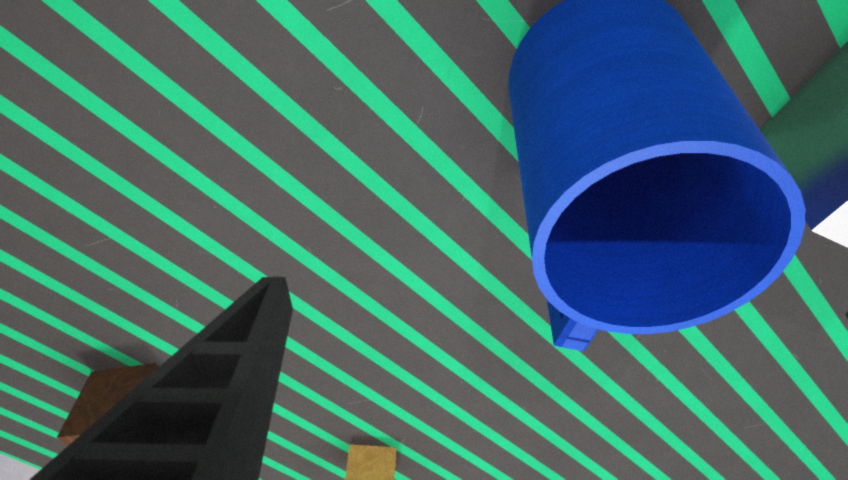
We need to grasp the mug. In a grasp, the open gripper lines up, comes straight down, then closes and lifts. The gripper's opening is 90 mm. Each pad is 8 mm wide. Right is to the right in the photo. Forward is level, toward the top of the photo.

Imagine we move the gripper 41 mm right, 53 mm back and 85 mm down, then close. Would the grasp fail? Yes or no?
No

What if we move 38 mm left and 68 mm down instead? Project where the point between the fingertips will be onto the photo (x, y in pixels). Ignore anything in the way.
(372, 85)

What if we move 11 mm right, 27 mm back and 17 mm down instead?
(588, 322)

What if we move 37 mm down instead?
(542, 163)
